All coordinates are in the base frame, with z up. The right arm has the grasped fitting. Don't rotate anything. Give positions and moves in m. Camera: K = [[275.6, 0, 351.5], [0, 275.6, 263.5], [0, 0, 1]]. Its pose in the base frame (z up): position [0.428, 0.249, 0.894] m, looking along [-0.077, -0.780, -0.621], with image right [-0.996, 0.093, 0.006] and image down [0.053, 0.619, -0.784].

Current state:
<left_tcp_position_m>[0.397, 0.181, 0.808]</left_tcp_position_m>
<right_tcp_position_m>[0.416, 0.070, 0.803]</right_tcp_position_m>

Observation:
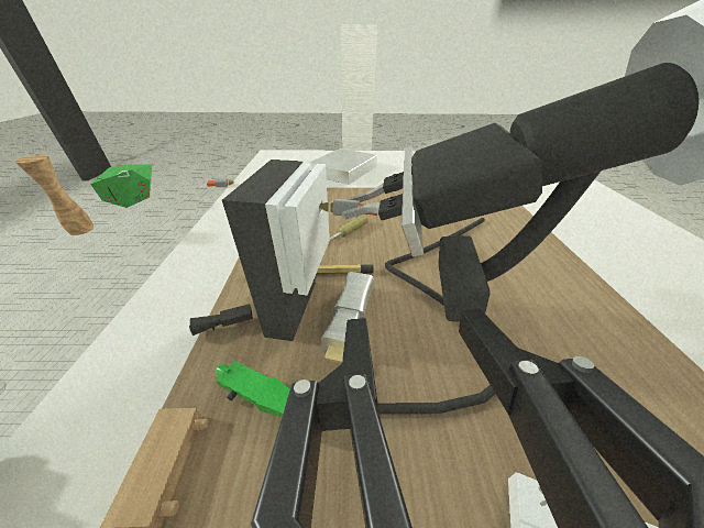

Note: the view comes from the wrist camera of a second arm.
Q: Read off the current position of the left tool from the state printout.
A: [0.397, 0.181, 0.808]

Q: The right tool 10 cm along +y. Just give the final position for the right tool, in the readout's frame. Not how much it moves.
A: [0.416, 0.170, 0.803]
